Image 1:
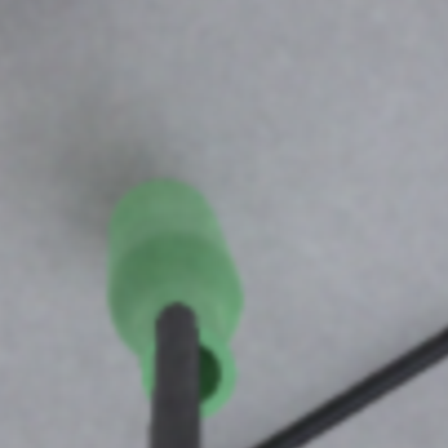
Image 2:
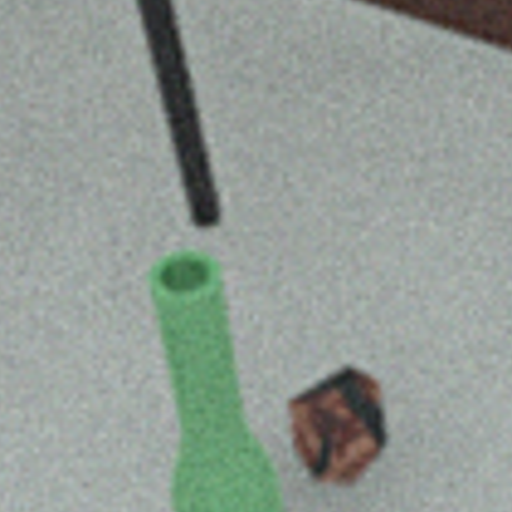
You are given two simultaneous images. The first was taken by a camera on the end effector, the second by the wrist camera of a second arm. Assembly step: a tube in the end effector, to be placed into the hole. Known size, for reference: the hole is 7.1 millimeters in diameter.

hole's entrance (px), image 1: (188,374)
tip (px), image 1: (177,323)
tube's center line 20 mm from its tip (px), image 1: (176,369)
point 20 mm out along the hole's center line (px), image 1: (196,415)
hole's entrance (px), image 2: (184,275)
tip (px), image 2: (207,218)
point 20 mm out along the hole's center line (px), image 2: (163,163)
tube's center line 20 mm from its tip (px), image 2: (179,102)
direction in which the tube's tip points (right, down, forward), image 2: [0.05, 0.62, 0.78]
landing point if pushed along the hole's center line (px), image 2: (211,246)
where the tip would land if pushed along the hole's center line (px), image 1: (175,314)

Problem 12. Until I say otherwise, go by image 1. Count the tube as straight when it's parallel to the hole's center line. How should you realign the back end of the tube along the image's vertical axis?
Tilt it up

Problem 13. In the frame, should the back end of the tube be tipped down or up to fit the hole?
up

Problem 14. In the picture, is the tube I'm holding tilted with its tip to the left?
No

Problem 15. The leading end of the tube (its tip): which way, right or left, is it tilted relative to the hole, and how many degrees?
Right, 2°

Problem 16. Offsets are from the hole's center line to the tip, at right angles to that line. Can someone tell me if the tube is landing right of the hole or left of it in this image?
It's landing left of it.

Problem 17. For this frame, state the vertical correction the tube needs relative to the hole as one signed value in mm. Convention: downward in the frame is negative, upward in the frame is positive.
-6.4 mm

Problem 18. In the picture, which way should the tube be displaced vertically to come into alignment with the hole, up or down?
Down

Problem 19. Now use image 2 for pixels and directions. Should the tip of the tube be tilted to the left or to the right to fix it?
The tip should be tilted to the left.
